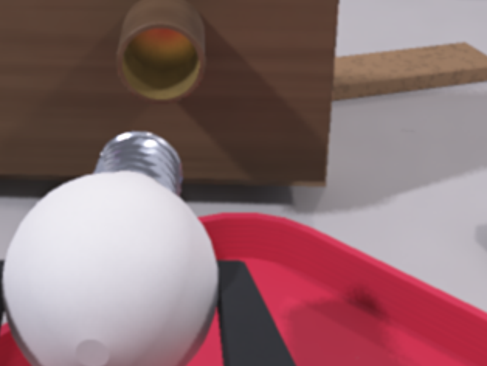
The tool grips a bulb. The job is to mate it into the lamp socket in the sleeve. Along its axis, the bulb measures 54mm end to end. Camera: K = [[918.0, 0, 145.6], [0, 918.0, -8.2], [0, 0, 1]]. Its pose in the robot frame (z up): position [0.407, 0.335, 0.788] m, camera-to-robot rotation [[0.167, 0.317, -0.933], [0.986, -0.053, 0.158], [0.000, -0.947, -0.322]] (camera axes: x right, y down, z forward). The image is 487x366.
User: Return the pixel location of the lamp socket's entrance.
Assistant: (160, 64)
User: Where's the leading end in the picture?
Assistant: (140, 168)
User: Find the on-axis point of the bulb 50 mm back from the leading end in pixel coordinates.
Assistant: (97, 334)
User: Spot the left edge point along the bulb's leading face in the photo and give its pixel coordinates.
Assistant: (101, 163)
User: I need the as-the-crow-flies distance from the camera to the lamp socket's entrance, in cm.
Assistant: 21.9 cm
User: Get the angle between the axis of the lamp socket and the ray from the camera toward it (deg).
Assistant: 23°
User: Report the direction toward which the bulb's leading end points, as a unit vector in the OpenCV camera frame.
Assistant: [0.12, -0.30, 0.95]
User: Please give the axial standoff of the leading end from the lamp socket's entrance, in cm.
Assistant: 4.2 cm
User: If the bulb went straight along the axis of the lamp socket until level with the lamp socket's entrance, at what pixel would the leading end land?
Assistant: (150, 79)
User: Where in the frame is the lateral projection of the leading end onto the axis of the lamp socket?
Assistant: (153, 150)
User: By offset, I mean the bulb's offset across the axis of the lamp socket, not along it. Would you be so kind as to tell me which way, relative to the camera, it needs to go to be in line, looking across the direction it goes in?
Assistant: Toward the camera
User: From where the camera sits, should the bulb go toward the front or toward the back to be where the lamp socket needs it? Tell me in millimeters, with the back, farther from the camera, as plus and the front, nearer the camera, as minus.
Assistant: -4 mm
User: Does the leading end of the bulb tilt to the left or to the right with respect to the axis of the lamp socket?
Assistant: Right
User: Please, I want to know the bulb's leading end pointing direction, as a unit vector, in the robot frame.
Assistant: [-0.96, 0.28, -0.02]
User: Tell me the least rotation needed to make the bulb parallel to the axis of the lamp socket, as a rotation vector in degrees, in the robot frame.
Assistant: [0, 1, 4]
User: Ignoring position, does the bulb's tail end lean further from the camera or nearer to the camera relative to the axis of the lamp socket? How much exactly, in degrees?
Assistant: Nearer, 1°
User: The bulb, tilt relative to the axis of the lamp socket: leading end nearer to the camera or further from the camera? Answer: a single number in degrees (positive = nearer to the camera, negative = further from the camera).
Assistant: -1
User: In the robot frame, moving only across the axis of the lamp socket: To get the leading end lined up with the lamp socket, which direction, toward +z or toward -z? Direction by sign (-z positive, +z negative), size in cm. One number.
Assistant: -0.4
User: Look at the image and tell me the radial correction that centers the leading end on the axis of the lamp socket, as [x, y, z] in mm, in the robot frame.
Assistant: [0.5, 2.5, 4.1]
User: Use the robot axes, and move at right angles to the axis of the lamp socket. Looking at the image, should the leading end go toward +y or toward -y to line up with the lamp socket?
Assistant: +y
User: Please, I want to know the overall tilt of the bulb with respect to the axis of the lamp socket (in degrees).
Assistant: 4°
